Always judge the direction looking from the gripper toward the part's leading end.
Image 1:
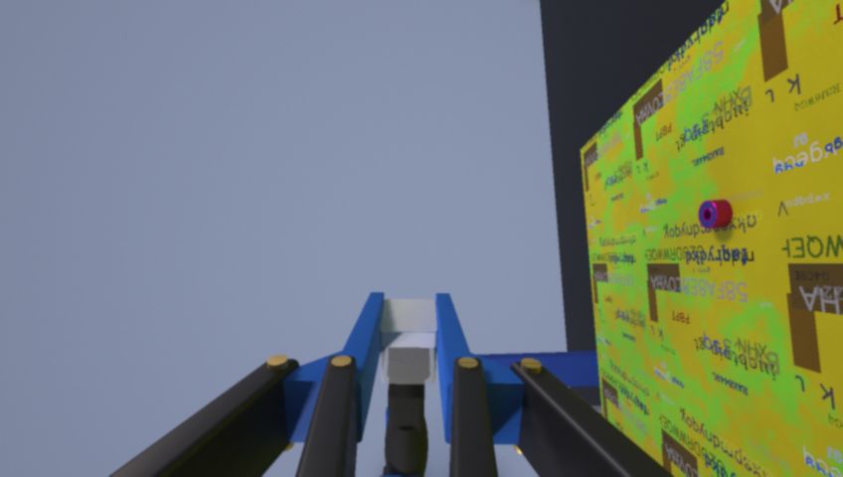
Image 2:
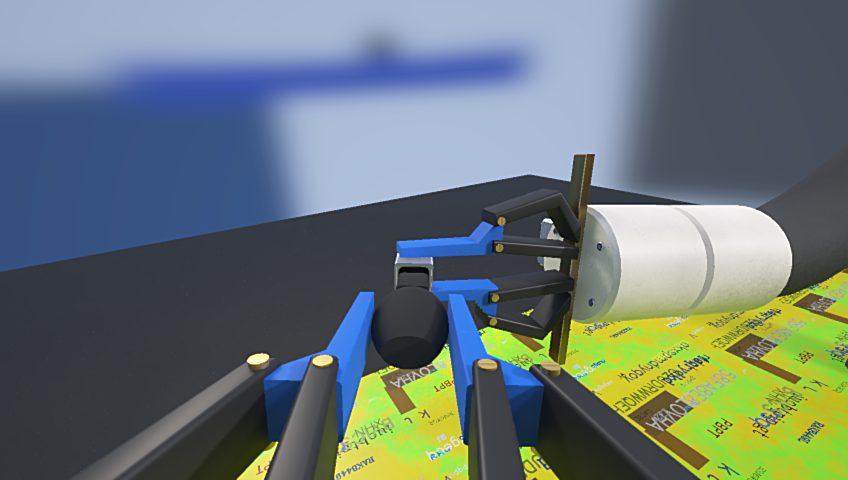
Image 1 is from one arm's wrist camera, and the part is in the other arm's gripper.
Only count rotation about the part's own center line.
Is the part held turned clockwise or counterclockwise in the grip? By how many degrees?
0 degrees

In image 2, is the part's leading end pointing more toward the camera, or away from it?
away
